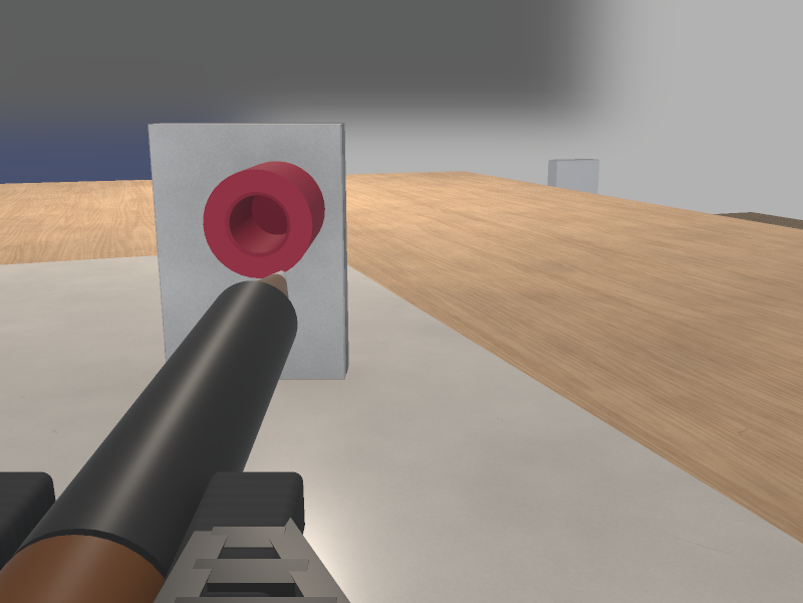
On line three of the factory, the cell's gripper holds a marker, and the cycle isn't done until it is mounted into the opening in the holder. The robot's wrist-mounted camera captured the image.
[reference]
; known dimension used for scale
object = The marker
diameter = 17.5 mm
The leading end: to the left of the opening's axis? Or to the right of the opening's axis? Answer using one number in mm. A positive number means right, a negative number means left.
+14.9
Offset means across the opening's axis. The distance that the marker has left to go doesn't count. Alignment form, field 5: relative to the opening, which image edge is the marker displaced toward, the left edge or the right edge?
Right edge
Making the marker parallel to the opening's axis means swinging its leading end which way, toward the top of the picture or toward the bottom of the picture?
down
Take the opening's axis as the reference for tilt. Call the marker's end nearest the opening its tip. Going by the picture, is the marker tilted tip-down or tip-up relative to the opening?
tip-up
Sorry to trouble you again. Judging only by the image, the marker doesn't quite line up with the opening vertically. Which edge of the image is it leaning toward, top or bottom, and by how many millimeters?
Bottom, 5.0 mm
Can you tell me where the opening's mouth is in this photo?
[257, 224]
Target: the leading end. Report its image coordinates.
[281, 274]
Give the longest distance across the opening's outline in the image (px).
59
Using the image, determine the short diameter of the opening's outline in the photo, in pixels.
56
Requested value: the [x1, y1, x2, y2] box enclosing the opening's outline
[228, 195, 286, 253]
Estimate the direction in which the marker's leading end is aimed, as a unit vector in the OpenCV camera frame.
[0.00, -0.29, 0.96]
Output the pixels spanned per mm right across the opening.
3.2
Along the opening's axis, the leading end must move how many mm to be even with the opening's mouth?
Hard to tell when looking along the axis: probably 30 to 55 mm. A look from the side would settle it.
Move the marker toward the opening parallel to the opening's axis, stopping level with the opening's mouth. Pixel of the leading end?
[306, 240]
